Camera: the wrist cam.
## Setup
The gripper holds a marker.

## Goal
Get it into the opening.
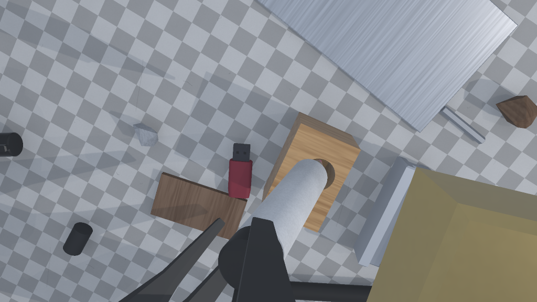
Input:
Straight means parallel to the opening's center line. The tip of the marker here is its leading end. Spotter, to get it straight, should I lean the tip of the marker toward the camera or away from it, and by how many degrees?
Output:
Toward the camera, 4°

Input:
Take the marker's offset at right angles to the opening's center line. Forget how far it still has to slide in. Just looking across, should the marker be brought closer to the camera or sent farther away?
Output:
farther away

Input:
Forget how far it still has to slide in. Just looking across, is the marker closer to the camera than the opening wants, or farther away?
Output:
closer

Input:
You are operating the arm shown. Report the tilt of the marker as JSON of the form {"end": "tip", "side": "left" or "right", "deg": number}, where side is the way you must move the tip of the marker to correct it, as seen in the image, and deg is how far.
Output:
{"end": "tip", "side": "left", "deg": 15}

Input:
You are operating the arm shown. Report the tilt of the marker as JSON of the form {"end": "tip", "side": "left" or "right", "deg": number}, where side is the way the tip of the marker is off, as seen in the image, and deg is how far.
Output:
{"end": "tip", "side": "right", "deg": 15}

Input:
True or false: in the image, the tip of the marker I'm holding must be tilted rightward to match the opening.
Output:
False
